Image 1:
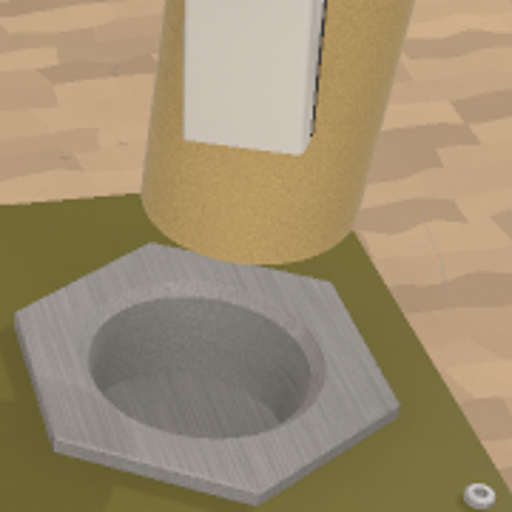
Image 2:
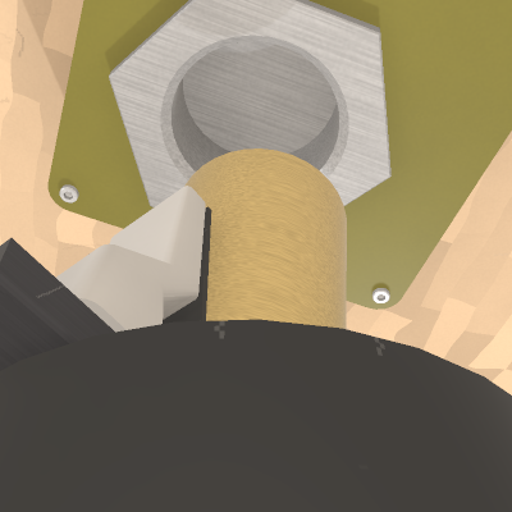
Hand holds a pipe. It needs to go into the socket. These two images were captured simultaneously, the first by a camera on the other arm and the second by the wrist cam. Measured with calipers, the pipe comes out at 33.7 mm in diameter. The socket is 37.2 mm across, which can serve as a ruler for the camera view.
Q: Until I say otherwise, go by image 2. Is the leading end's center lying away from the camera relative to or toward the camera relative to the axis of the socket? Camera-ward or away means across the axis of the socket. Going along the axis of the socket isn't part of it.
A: Away
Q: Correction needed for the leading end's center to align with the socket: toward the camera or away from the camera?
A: Toward
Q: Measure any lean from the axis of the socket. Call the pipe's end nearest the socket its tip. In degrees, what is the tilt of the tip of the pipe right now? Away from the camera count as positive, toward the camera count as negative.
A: +2°
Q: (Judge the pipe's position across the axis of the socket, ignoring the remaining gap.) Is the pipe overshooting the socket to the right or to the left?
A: right
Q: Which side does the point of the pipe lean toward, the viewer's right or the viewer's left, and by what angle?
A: The viewer's right, 2°
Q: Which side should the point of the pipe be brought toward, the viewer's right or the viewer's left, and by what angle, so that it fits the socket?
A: The viewer's left, 2°
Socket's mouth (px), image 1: (200, 355)
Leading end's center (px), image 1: (248, 196)
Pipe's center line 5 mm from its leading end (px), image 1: (253, 170)
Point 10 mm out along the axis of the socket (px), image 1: (209, 308)
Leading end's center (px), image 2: (260, 227)
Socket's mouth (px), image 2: (253, 128)
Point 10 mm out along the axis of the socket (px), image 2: (250, 151)
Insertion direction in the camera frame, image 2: [0.09, -0.65, 0.75]
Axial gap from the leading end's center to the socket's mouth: 27.9 mm
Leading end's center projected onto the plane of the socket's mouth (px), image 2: (268, 155)
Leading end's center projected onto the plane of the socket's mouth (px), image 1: (220, 333)
